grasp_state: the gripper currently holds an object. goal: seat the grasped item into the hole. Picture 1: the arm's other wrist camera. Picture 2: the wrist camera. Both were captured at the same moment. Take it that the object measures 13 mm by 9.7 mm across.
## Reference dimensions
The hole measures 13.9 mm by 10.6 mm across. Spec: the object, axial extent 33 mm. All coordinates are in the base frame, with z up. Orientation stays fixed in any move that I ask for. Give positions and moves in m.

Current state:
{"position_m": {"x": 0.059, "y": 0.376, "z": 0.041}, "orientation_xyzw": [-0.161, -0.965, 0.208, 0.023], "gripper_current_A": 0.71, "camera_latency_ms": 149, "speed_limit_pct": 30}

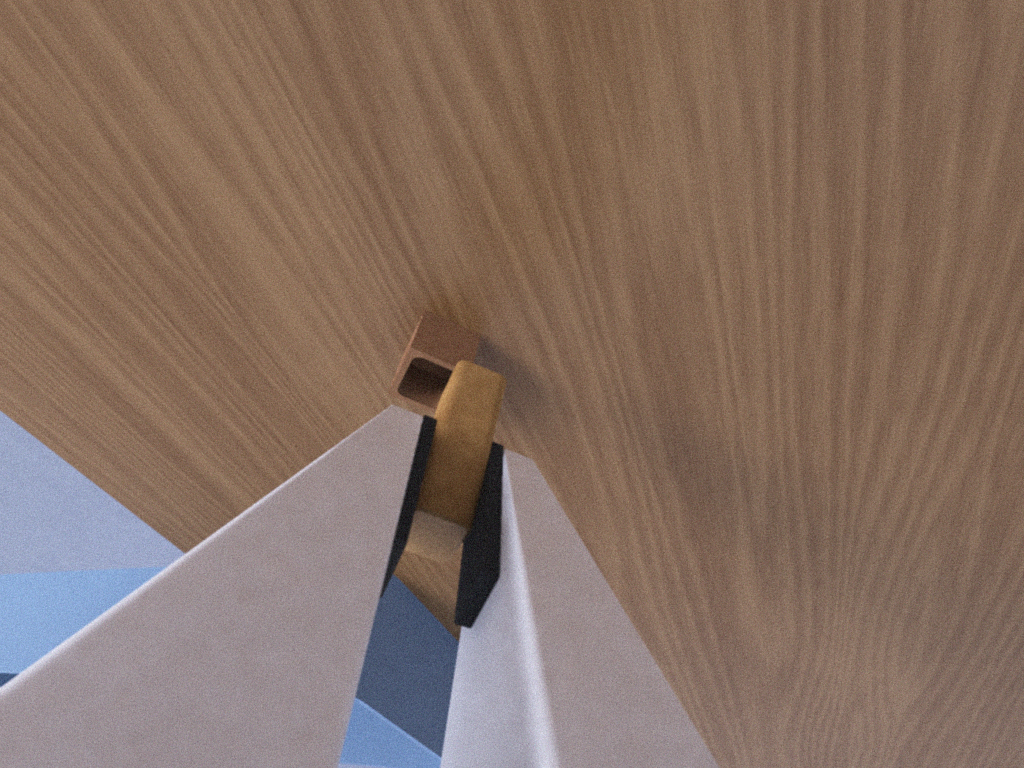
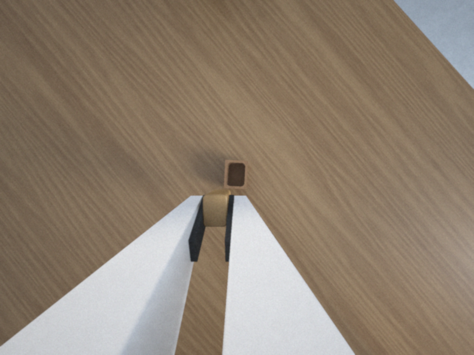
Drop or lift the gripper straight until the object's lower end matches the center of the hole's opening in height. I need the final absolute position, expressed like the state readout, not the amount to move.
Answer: {"x": 0.059, "y": 0.376, "z": 0.031}
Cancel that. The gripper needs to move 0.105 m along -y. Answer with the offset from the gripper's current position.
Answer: {"x": 0.000, "y": -0.105, "z": 0.000}
